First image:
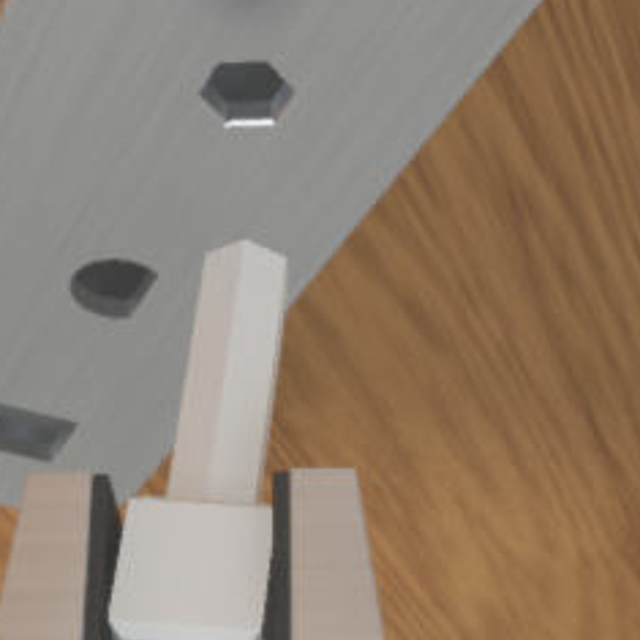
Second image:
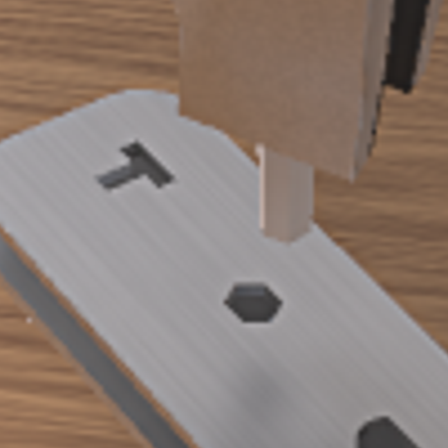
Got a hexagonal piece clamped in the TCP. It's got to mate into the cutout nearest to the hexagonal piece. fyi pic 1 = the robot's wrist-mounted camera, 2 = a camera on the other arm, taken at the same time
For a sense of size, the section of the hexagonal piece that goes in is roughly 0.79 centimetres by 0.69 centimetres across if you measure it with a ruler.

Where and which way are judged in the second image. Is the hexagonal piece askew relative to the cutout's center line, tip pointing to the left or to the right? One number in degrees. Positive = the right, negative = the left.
5
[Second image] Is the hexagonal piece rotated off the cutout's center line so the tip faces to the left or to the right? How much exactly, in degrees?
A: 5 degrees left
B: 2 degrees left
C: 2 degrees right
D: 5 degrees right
D
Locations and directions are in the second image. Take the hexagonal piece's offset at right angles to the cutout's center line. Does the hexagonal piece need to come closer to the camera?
No.
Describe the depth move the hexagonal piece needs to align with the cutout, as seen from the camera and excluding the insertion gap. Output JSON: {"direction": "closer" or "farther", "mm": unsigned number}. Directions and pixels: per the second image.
{"direction": "farther", "mm": 1}
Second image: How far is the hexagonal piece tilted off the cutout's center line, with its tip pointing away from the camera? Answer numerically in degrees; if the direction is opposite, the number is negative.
4
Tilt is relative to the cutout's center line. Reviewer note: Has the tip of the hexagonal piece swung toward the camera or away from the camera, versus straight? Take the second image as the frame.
The tip has swung 4° away from the camera.
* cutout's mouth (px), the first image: (245, 94)
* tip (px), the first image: (247, 271)
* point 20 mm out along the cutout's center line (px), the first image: (243, 277)
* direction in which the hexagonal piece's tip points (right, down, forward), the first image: [0.10, -0.88, 0.47]
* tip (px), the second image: (285, 222)
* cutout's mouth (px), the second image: (254, 302)
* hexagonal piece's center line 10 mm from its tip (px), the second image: (285, 171)
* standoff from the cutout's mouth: 17 mm
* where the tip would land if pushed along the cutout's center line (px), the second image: (272, 308)
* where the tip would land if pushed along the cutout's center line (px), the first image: (249, 117)
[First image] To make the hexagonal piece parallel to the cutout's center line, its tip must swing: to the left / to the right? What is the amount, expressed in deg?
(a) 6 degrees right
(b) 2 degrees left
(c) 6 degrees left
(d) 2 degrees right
c
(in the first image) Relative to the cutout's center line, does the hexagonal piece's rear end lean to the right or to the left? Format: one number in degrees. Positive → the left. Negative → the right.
6
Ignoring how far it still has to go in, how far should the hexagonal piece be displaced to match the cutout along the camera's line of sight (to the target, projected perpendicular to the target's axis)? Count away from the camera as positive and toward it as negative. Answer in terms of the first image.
-3 mm
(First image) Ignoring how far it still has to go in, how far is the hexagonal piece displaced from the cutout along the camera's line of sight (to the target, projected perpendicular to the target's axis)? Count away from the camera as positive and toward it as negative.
+3 mm
